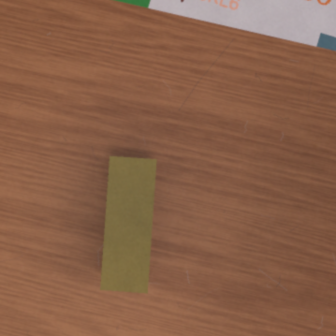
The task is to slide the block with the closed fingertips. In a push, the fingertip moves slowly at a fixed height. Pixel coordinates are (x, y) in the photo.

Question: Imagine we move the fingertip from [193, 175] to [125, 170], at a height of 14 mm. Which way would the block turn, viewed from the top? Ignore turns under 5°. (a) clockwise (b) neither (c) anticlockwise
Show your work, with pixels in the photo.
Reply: In the photo, it goes mostly left.
The center of mass is at [127, 221].
The push's line passes above the center of mass.
Pushing left, above the center of mass, turns it counterclockwise.
Answer: c
